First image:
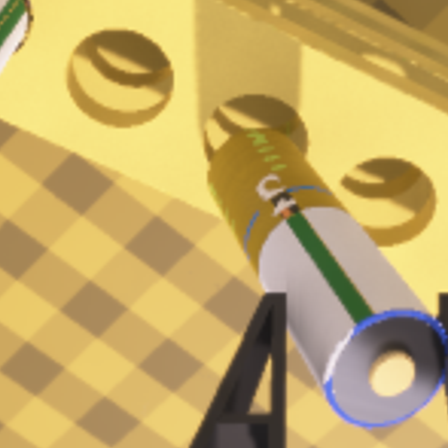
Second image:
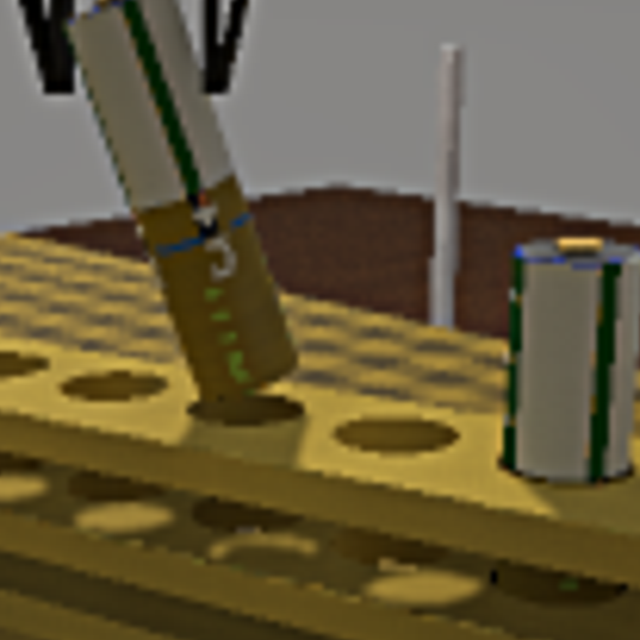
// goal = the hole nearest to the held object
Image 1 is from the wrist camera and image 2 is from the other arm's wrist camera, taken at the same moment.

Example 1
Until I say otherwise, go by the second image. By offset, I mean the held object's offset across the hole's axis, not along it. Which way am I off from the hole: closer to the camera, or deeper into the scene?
Deeper into the scene.

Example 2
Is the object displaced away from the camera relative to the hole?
Yes

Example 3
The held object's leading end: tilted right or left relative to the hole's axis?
Right

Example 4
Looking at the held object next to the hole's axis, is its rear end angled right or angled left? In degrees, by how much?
Left, 19 degrees

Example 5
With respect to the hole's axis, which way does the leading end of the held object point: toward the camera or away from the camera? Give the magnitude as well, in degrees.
Away, 2 degrees

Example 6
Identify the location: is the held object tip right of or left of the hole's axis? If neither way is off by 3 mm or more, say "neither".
neither
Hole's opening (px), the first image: (255, 142)
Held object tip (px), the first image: (254, 171)
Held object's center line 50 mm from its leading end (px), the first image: (349, 311)
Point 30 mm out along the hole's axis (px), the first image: (249, 226)
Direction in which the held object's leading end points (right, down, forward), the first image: [-0.31, -0.31, 0.90]
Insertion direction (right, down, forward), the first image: [0.00, -0.39, 0.92]
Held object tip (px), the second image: (249, 379)
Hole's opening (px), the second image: (246, 408)
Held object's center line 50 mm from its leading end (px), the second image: (148, 93)
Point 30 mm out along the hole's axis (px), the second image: (244, 229)
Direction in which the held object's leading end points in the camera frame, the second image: [0.34, 0.89, 0.32]
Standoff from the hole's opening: 4 mm
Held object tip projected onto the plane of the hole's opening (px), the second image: (249, 402)
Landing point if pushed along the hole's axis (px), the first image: (254, 161)

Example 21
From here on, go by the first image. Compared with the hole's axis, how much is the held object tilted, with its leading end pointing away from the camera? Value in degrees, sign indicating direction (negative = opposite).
5

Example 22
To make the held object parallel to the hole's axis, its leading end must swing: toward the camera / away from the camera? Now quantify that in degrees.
Toward, 5 degrees
